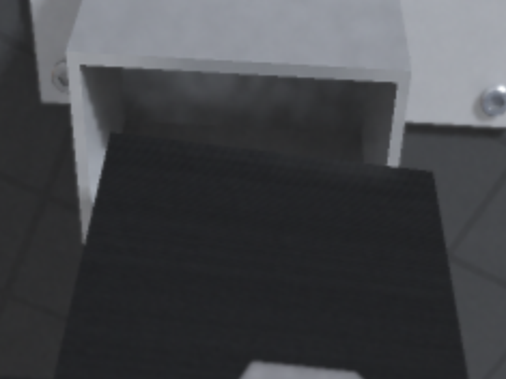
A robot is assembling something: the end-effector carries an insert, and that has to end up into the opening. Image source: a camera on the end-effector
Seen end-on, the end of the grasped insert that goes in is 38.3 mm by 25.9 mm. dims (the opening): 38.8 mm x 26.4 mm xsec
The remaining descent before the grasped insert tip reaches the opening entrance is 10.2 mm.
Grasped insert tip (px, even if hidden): [261, 243]
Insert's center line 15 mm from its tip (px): [259, 312]
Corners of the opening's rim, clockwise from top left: [79, 64], [397, 82], [373, 269], [95, 255]
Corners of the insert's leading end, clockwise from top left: [121, 138], [420, 174], [383, 333], [118, 305]
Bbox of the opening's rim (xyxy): [79, 64, 397, 269]
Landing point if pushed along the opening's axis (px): [263, 201]
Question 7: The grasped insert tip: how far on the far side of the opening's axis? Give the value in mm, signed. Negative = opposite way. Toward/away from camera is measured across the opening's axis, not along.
3.6
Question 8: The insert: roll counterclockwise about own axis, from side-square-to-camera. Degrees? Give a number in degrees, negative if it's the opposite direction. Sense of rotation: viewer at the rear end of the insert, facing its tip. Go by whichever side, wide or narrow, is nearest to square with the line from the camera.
-5
